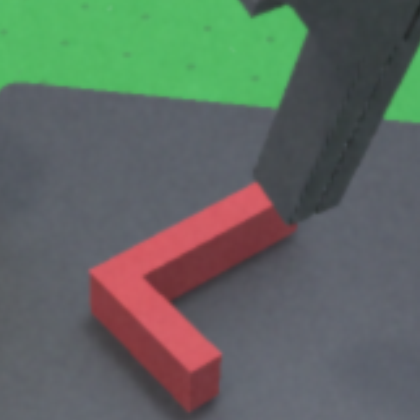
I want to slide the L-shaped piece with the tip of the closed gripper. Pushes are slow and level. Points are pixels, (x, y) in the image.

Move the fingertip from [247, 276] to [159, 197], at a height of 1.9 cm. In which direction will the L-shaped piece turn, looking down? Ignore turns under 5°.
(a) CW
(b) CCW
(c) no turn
b
